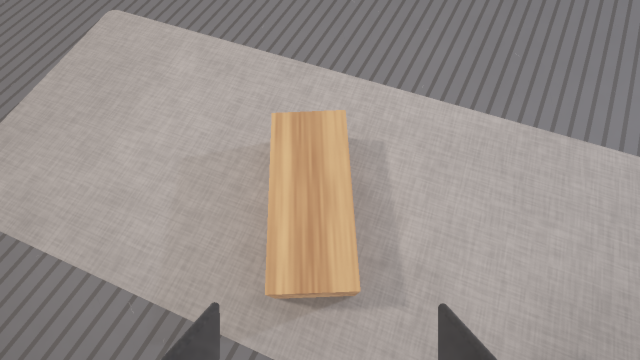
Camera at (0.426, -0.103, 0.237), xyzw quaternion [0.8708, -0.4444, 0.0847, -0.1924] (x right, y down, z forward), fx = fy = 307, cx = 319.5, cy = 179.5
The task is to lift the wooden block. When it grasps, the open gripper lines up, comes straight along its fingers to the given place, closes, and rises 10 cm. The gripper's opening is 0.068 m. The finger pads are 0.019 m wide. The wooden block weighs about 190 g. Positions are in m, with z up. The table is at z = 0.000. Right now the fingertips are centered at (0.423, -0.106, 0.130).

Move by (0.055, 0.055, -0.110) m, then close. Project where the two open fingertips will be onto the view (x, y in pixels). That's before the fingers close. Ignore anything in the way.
(265, 210) and (357, 210)

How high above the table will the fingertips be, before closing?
0.020 m

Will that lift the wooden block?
Yes

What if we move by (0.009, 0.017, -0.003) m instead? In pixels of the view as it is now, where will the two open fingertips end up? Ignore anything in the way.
(205, 275) and (400, 276)

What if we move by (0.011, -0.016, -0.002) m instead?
(282, 331) and (496, 332)

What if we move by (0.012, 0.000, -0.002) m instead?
(248, 299) and (452, 300)
